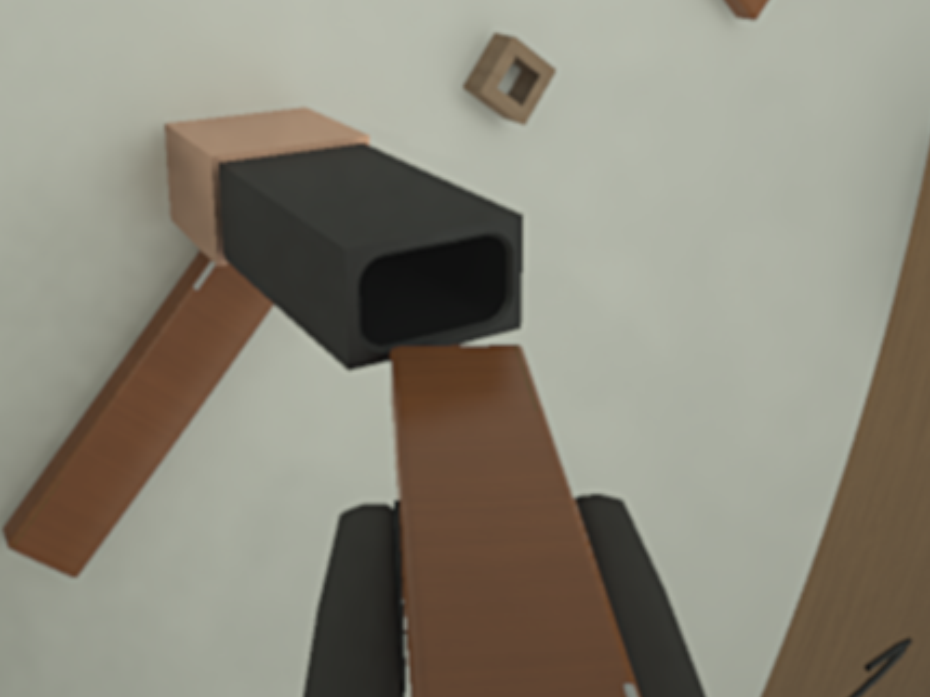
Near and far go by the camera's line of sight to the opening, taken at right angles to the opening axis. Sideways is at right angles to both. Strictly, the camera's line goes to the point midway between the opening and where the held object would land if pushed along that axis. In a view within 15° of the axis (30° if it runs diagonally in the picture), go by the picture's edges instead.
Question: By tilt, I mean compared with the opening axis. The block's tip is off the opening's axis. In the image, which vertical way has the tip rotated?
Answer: Up
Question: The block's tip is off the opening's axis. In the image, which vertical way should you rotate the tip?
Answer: Down
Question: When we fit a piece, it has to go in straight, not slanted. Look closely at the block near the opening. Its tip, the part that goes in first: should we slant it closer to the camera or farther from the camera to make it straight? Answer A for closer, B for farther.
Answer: A
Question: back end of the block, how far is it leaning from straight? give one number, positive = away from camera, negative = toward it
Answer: -19°
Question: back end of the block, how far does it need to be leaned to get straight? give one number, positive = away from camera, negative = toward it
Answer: +19°
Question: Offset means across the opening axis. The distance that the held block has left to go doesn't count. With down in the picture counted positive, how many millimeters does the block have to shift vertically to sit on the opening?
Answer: -7.7 mm
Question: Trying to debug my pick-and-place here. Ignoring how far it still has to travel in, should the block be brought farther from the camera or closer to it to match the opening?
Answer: Closer
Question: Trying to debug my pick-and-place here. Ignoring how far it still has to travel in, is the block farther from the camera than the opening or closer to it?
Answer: Farther
